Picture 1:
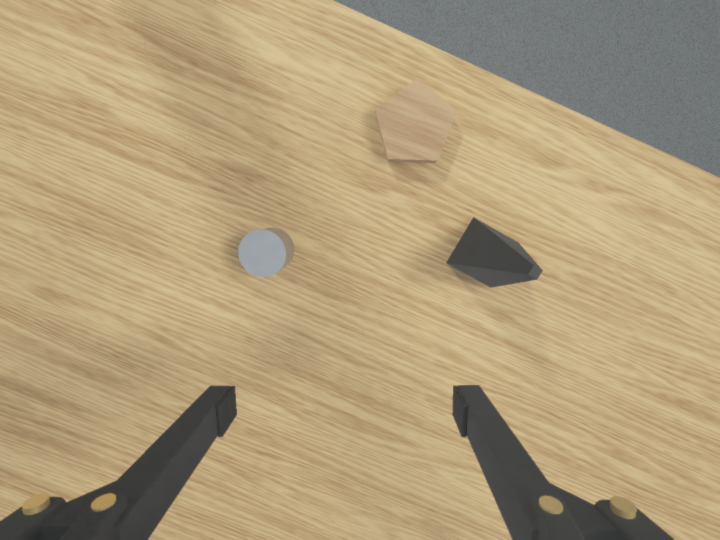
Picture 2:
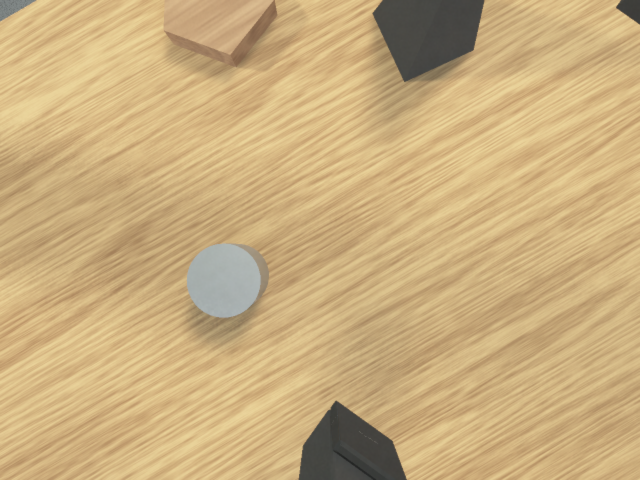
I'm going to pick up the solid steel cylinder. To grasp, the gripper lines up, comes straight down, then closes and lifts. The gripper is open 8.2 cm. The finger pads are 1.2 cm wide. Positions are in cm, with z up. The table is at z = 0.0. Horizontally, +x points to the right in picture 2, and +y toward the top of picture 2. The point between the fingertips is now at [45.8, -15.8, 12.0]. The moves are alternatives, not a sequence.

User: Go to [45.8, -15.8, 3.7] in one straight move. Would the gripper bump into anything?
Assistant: No

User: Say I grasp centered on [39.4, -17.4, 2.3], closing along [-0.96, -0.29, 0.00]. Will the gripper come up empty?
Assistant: No

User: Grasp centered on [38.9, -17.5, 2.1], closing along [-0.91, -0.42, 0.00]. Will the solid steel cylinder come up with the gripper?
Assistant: Yes.

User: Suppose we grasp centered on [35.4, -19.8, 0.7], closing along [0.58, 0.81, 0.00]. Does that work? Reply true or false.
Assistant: false

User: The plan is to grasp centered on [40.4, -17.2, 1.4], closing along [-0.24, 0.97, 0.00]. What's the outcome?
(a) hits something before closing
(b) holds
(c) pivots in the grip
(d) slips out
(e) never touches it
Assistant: d

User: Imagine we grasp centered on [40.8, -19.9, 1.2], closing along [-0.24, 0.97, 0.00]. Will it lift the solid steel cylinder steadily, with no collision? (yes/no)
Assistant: no
